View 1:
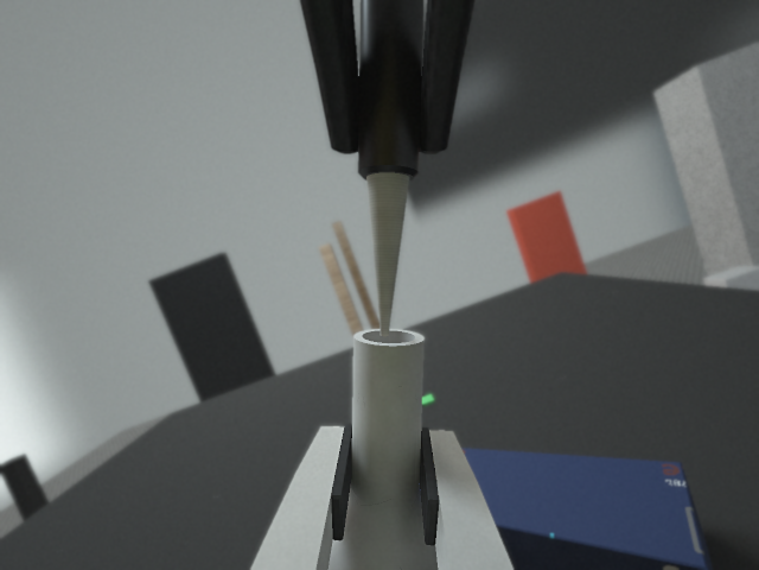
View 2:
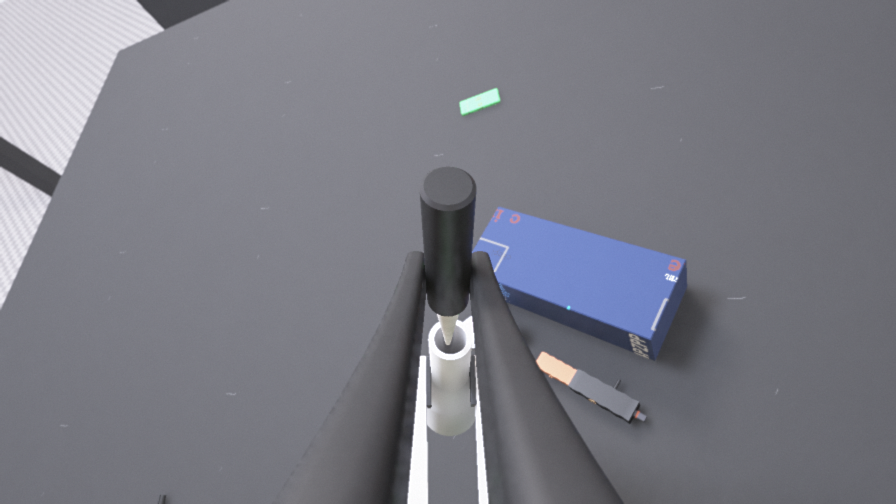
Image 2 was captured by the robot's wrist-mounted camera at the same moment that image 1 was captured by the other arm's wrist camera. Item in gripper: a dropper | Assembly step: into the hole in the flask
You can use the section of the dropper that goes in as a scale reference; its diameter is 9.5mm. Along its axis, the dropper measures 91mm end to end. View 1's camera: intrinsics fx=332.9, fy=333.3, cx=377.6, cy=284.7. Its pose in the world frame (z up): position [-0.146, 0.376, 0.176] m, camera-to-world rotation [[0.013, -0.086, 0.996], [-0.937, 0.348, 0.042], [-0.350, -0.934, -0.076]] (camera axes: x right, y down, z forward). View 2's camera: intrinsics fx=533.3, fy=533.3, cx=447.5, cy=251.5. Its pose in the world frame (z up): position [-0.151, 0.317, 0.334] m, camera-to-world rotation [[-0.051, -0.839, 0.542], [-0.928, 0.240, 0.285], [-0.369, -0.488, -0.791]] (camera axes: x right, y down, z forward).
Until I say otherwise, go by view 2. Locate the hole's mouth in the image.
[450, 339]
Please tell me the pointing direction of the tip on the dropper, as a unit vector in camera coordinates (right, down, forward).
[0.00, 0.54, 0.84]
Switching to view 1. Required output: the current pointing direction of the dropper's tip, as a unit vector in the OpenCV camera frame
[-0.02, 1.00, 0.09]
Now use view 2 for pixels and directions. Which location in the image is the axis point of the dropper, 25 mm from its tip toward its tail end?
[448, 313]
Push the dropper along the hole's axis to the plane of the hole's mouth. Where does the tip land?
[448, 343]
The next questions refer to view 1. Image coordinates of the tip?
[384, 335]
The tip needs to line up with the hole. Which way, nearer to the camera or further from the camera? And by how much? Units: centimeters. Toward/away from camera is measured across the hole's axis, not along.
0.2 cm further
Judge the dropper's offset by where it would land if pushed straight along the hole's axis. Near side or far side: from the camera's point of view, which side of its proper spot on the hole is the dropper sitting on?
Near side
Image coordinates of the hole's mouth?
[388, 336]
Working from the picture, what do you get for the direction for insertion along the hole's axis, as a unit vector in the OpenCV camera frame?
[-0.02, 1.00, 0.09]
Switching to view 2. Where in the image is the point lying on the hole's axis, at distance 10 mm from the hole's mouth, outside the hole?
[450, 327]
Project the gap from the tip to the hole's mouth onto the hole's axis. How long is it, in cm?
0.1 cm
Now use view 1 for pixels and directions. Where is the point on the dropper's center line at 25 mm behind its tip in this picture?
[387, 224]
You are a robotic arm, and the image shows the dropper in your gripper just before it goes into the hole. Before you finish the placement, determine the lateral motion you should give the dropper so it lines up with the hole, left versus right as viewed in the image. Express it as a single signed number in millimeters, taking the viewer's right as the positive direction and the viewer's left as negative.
+1 mm
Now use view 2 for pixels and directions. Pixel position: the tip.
[448, 342]
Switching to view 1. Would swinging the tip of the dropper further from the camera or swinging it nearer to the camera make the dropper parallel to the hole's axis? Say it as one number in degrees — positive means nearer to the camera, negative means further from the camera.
0
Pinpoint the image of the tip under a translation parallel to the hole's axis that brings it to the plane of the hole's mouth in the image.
[384, 338]
